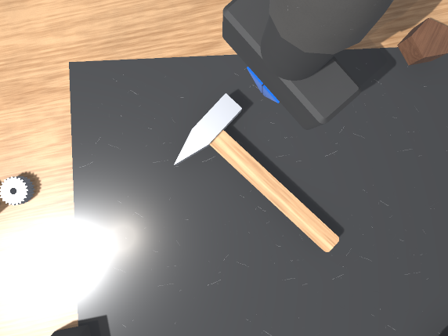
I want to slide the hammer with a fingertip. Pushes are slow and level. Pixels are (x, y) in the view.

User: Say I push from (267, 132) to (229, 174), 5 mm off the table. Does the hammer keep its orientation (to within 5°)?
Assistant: No
